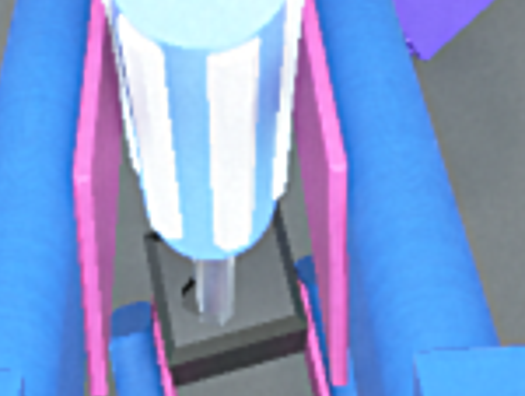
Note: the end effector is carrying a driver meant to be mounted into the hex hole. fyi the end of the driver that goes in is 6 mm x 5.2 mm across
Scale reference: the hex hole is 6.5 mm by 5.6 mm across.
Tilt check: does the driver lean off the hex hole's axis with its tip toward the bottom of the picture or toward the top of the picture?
Down
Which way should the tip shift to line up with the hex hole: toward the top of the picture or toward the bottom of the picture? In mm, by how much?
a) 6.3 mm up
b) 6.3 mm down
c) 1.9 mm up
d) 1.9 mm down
c
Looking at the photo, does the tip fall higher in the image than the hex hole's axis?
No
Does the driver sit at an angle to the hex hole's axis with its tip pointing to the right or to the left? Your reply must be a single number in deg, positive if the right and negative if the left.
-0.9
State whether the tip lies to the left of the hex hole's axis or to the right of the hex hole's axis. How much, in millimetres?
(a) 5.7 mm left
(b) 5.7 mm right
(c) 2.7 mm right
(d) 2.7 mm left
c
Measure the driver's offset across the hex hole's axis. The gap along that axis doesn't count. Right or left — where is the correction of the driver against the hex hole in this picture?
Left
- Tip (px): (215, 307)
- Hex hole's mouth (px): (199, 295)
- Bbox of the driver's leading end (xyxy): [198, 288, 232, 327]
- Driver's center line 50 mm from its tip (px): (211, 217)
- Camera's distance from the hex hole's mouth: 22.9 cm
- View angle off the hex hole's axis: 9.3°
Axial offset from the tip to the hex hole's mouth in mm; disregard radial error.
Unclear from nearly end-on: roughly 0 to 10 mm. A side view would help.
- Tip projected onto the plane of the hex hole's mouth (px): (215, 308)
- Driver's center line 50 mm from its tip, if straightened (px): (205, 242)
